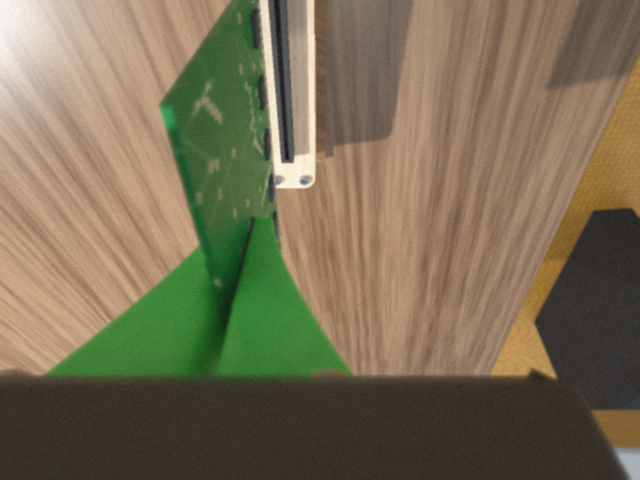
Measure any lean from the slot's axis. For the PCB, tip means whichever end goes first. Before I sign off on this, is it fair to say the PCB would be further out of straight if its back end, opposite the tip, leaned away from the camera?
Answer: No

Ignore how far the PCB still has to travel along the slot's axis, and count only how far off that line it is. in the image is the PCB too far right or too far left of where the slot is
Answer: too far right

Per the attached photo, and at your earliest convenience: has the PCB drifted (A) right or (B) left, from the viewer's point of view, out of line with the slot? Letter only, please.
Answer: A

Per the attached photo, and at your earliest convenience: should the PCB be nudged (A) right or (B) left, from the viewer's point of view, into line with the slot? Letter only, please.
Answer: B

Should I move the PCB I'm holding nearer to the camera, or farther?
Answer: I should move it nearer.

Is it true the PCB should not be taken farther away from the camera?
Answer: Yes

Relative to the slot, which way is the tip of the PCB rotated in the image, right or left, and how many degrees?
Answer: Right, 2 degrees

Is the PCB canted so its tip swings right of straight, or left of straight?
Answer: Right
